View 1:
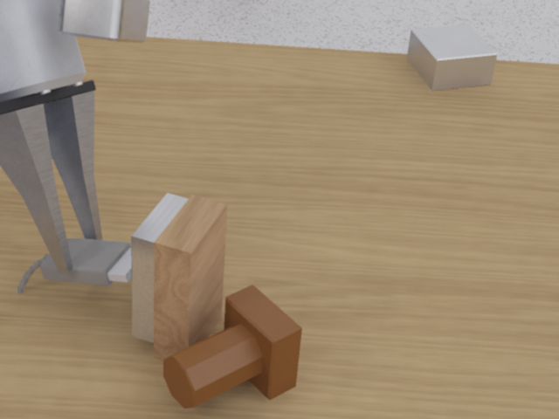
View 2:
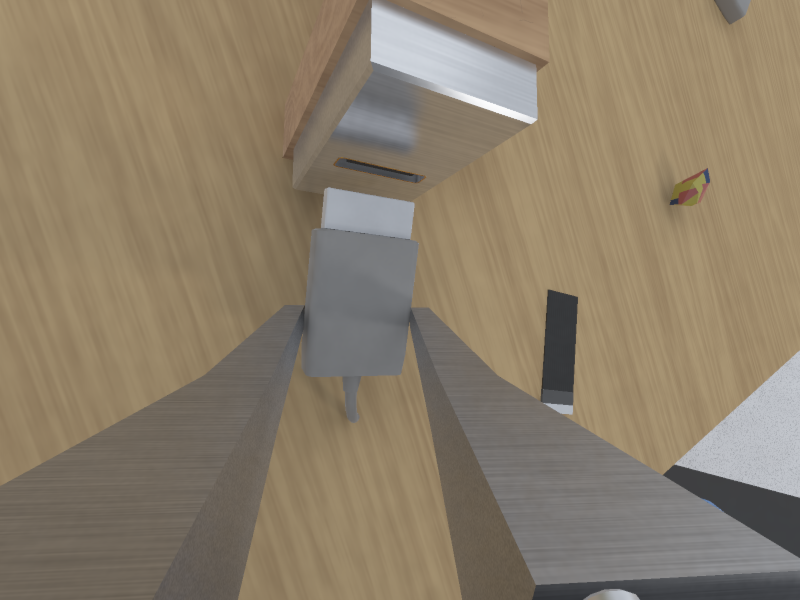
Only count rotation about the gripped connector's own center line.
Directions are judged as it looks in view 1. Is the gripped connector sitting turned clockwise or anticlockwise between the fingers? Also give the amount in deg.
Anticlockwise, 18°
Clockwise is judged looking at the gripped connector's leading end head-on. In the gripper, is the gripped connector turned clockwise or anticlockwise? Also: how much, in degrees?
Anticlockwise, 18°
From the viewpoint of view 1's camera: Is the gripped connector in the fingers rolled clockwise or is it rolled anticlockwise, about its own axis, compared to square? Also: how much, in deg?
Anticlockwise, 18°
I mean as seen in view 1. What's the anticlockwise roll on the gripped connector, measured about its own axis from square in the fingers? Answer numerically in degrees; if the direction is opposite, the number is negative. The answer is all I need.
18
